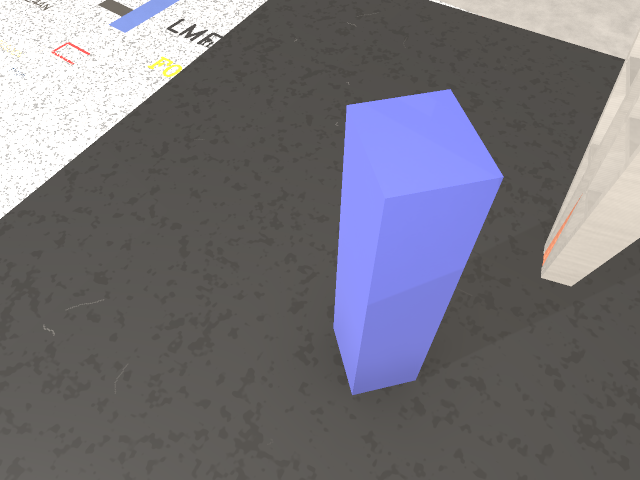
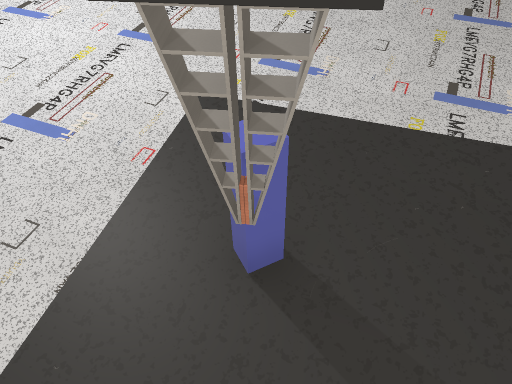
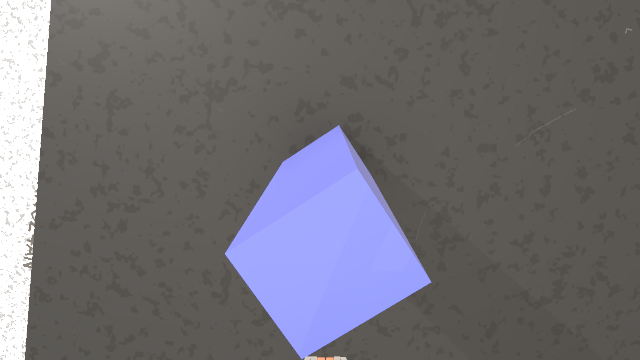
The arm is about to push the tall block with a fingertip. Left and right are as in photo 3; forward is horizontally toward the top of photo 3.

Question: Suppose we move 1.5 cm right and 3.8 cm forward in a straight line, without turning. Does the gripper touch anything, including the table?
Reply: Yes.
